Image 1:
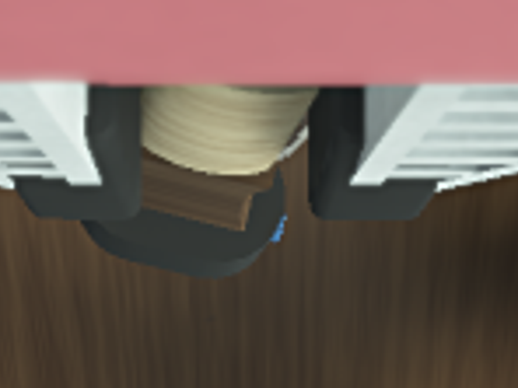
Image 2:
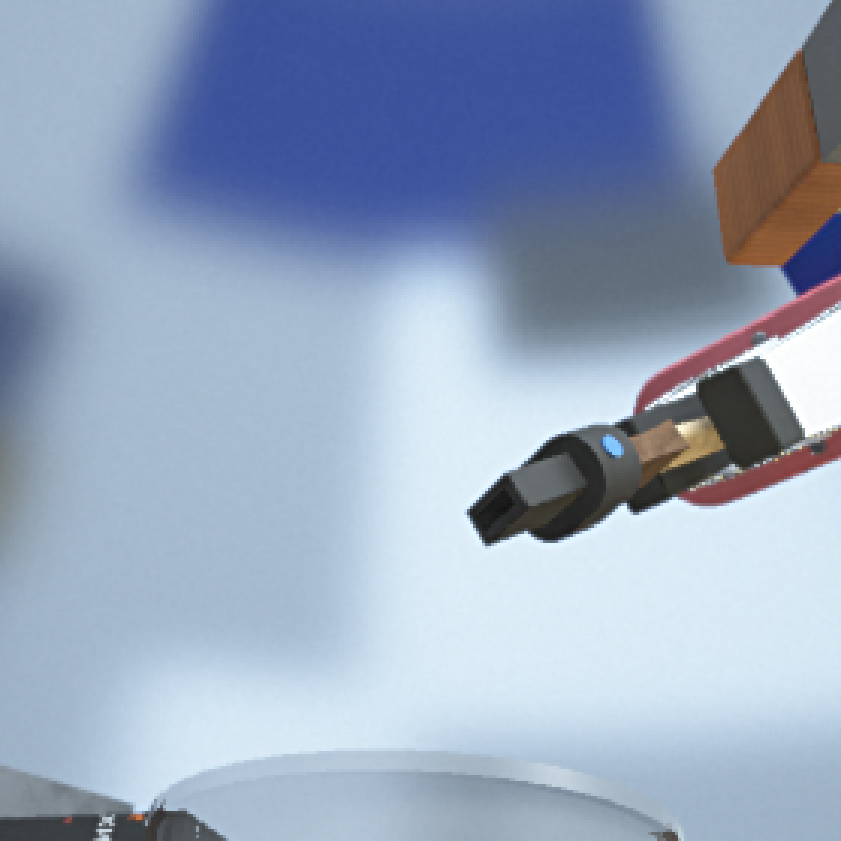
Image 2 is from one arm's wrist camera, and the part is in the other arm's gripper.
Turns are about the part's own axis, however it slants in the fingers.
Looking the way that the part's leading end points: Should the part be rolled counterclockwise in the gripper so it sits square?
Yes
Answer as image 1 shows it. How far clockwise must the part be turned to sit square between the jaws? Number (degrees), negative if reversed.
-12
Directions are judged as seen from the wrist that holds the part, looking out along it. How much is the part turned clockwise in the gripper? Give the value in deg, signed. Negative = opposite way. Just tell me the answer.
12
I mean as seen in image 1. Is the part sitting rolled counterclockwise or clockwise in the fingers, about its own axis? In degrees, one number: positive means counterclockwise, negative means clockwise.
-12
